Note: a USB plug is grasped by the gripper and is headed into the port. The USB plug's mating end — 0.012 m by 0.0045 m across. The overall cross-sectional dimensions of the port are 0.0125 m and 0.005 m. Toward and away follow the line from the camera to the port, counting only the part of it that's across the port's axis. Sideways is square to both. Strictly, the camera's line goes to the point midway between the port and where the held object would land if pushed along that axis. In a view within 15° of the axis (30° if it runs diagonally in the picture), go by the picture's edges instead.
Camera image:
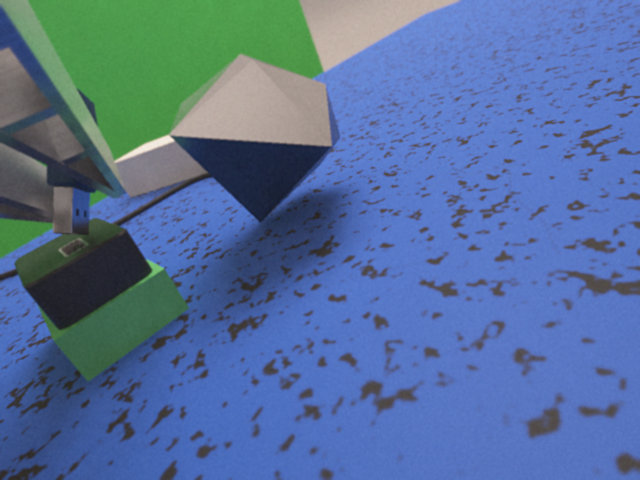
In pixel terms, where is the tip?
(71, 234)

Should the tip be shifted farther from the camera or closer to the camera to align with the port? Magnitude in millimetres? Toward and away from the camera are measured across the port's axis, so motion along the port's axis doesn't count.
Closer, 0.2 mm

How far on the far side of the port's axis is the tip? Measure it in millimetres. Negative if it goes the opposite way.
0.2

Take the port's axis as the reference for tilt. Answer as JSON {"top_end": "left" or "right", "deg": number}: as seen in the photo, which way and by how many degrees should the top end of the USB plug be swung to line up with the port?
{"top_end": "left", "deg": 33}

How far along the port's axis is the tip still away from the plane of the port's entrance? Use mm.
3.1 mm

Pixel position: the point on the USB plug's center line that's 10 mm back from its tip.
(72, 196)

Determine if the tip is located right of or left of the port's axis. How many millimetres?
Right, 1.5 mm

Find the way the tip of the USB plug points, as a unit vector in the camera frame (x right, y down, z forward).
[-0.02, 1.00, -0.01]

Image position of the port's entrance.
(73, 247)

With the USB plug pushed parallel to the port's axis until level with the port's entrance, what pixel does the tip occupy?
(78, 243)

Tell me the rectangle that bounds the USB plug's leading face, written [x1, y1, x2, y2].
[52, 233, 89, 235]

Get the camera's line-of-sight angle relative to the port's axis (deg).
79 deg

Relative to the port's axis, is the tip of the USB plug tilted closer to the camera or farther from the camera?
Closer

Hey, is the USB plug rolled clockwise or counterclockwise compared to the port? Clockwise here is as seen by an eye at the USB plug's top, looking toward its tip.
Clockwise

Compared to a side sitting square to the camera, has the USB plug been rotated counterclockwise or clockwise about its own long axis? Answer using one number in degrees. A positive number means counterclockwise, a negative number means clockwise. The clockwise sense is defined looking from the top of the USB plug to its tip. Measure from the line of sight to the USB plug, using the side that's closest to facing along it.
-21

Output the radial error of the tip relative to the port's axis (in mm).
1.5 mm
